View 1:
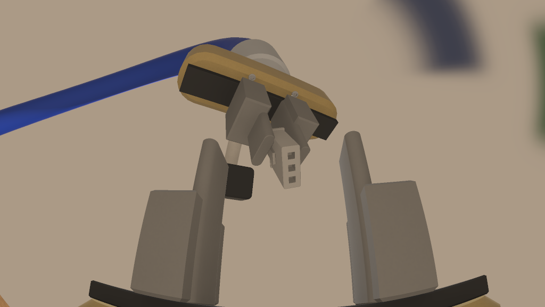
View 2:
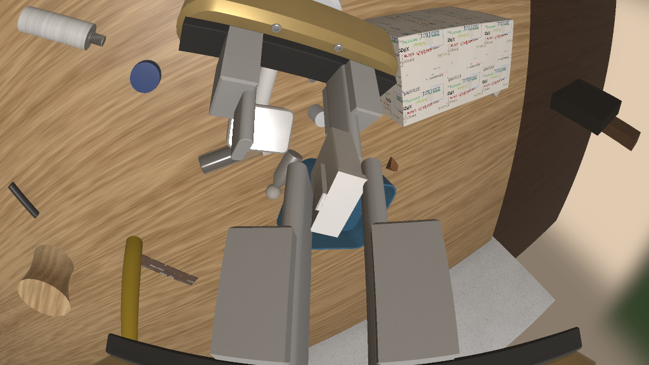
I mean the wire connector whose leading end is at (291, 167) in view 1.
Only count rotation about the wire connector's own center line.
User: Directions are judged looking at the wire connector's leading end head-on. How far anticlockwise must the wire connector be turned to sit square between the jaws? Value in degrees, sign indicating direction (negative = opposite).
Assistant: -26
